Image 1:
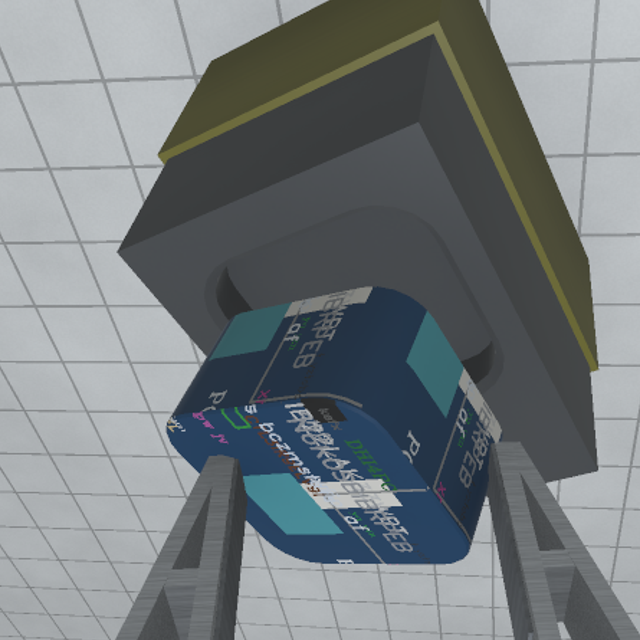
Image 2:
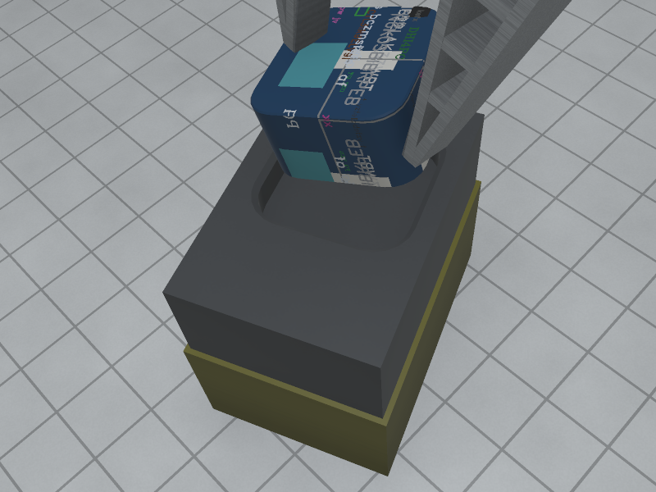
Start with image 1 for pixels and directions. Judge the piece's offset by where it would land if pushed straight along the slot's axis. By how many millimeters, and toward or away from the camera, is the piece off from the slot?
5.8 mm toward the camera.
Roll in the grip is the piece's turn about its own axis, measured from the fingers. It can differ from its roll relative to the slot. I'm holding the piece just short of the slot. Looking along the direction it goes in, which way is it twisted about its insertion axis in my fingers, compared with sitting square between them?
Counterclockwise
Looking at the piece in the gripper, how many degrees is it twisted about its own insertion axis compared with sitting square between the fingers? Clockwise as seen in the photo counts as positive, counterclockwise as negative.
-30°
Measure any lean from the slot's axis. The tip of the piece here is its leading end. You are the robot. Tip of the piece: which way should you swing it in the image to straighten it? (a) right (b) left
b
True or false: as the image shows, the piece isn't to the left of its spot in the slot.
True
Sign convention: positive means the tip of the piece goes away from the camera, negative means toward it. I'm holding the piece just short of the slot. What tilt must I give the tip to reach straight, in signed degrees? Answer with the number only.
8
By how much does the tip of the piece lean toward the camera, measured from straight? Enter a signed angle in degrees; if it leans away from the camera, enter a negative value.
8°
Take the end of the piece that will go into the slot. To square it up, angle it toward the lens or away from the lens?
Away from the lens
